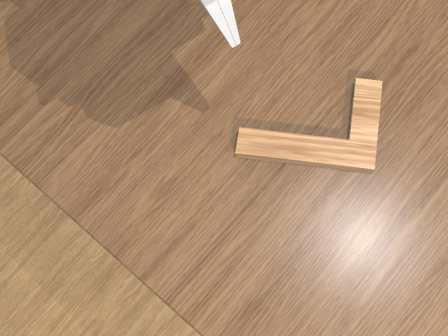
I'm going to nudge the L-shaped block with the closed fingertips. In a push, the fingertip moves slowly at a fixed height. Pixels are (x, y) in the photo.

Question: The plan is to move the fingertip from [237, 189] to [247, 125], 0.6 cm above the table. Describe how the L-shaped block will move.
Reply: It slides, and turns clockwise by about 20° (seen from above).
